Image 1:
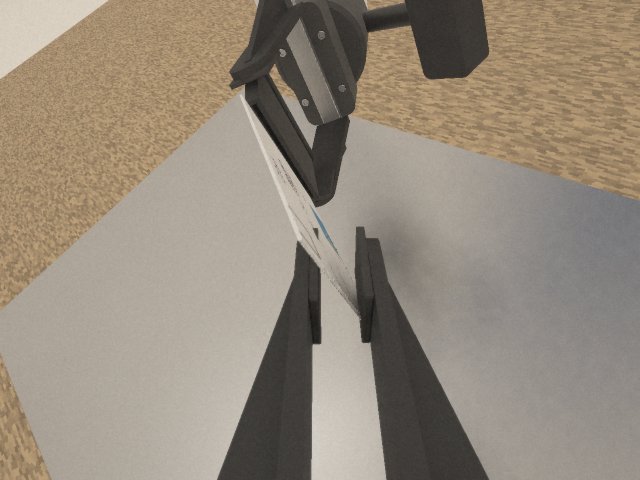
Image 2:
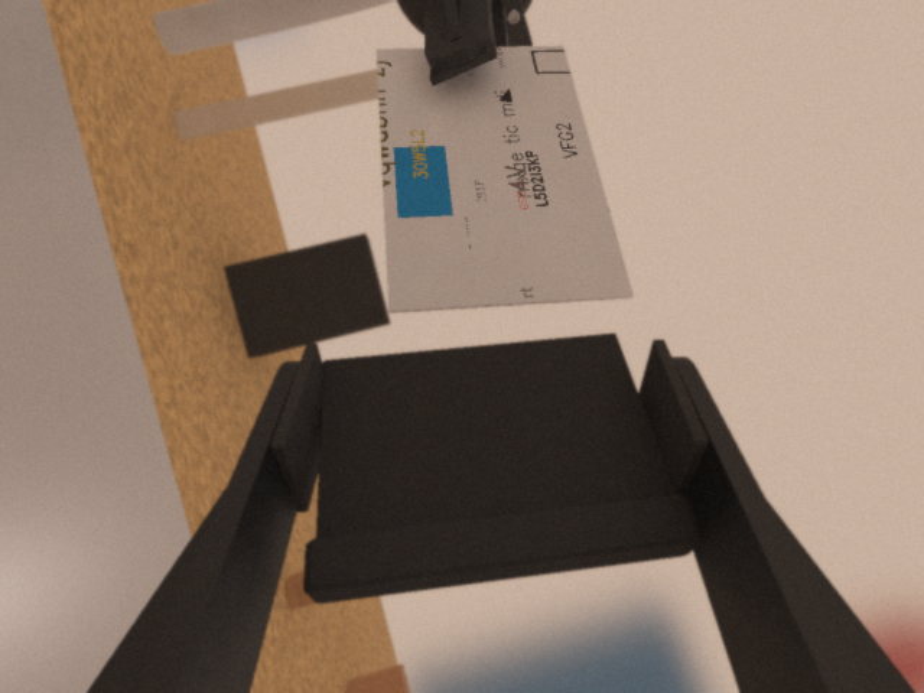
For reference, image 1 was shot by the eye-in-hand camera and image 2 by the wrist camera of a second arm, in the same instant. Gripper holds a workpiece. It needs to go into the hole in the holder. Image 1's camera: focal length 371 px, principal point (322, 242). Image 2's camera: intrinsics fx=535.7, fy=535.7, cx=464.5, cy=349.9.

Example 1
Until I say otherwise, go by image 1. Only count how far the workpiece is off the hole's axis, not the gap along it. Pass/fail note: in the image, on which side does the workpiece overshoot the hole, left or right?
Left
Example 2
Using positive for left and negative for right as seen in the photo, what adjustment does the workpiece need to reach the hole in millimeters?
-3 mm
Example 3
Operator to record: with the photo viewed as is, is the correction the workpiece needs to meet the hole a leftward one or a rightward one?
Rightward
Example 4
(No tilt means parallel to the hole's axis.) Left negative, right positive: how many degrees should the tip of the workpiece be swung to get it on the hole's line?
10°
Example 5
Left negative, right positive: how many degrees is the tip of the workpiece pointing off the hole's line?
-10°
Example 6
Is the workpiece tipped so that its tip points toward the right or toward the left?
Its tip points toward the left.
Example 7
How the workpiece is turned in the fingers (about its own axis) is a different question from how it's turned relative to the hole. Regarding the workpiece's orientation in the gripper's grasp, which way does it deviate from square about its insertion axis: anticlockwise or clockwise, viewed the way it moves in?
Anticlockwise
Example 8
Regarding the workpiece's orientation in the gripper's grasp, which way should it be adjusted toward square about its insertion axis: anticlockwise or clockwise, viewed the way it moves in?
Clockwise
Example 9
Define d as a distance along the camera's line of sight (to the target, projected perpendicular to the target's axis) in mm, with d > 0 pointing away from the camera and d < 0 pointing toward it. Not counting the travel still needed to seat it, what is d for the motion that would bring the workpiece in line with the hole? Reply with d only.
10
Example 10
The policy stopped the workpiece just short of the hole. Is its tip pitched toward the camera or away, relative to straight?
Its tip is pitched away from the camera.
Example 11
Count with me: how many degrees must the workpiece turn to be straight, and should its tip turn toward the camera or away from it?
5 degrees, toward the camera.
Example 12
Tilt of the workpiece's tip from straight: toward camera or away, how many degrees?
Away, 5°
